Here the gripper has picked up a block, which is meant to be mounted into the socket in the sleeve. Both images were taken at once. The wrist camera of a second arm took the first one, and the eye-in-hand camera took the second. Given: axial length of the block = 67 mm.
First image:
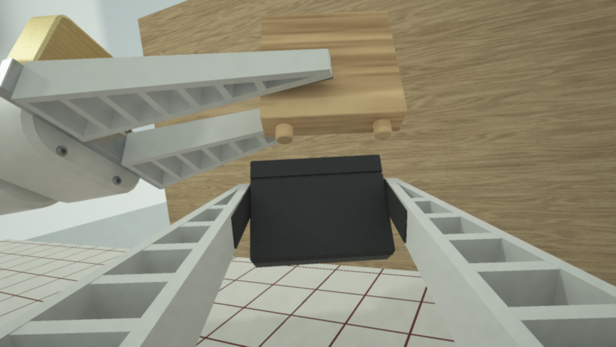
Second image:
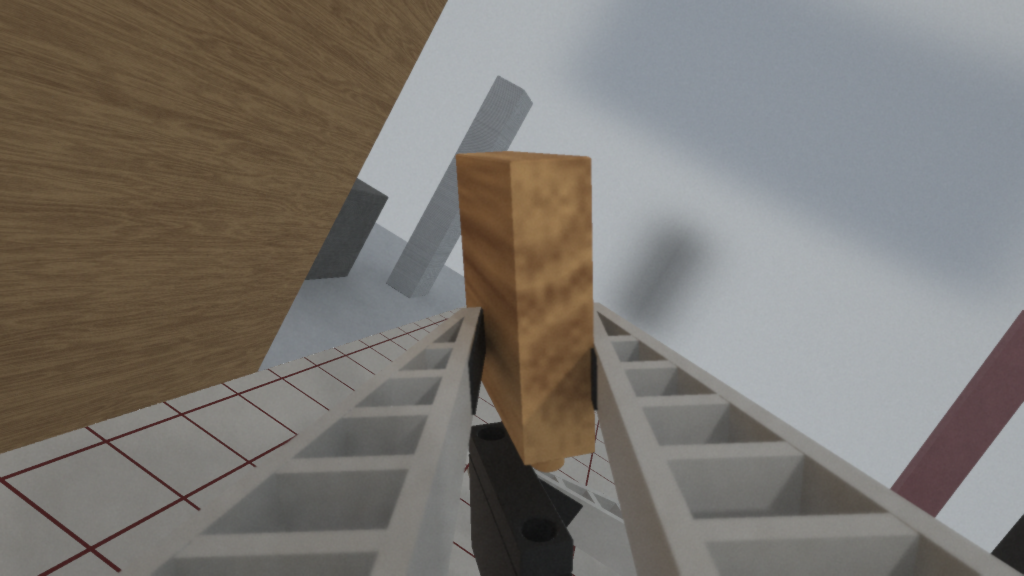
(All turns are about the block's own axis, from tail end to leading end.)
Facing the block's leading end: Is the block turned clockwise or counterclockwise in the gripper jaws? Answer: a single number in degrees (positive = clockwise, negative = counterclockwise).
15.3
